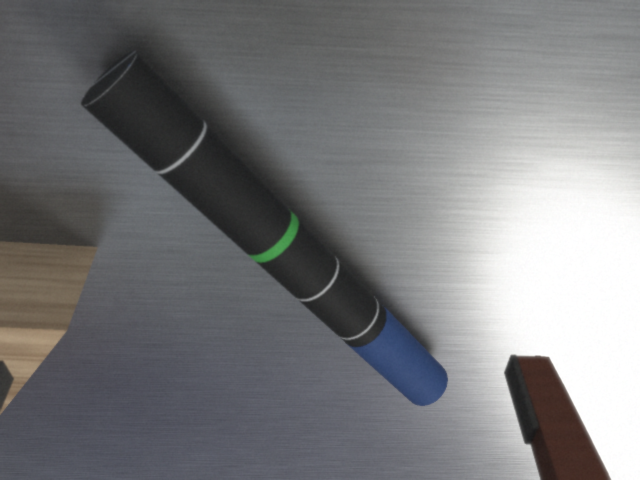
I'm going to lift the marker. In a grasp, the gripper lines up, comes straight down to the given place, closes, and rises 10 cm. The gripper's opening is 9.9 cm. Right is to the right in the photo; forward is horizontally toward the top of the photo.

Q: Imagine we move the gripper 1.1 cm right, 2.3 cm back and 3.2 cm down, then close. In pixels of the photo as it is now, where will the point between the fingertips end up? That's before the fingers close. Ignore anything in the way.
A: (313, 314)

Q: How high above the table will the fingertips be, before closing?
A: 2.1 cm

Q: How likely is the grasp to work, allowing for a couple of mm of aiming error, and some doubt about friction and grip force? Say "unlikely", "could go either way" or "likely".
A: unlikely
